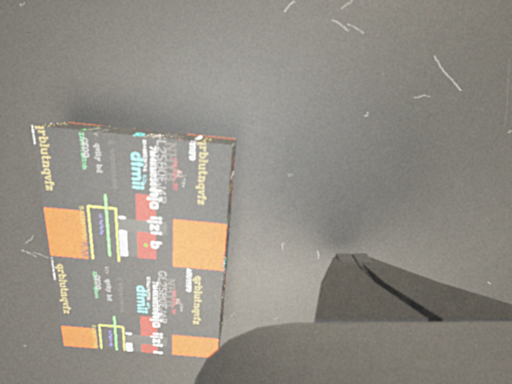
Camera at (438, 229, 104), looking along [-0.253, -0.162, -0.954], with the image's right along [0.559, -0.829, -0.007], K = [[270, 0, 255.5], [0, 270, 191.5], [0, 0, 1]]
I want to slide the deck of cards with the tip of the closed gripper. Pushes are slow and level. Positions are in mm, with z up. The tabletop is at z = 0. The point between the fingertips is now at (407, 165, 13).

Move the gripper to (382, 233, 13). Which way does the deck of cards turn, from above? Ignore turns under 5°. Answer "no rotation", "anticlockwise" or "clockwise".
anticlockwise

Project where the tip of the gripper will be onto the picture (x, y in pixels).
(166, 229)

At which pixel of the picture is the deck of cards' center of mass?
(147, 246)
